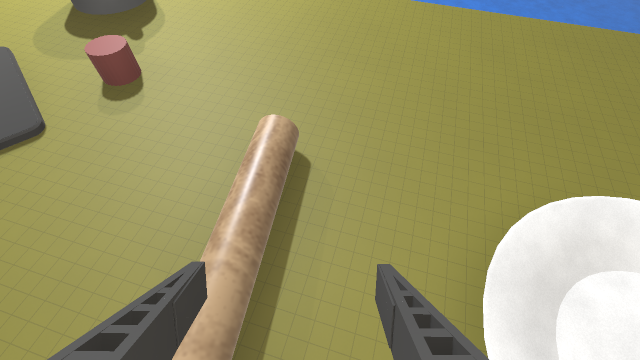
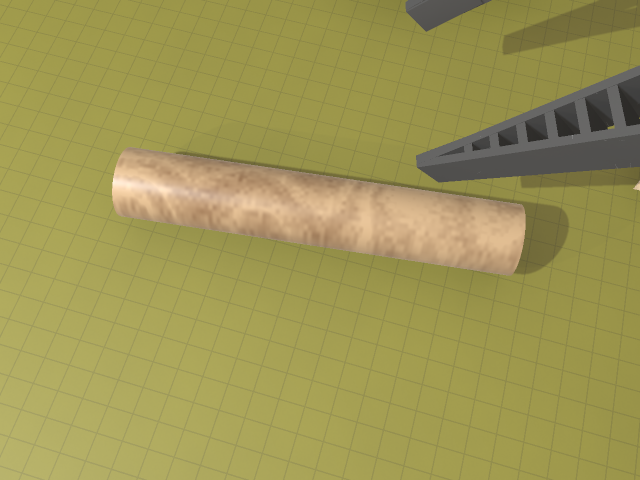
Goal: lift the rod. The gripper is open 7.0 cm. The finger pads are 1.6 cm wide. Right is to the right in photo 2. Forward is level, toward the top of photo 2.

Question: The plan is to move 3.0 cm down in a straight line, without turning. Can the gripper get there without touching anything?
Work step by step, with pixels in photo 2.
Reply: Path of the gripper's tip: (421, 89) to (411, 128)
Height above the table: 6.0 cm to 3.0 cm
After 2.1 cm, a finger hits the rod at (429, 205).
Answer: No
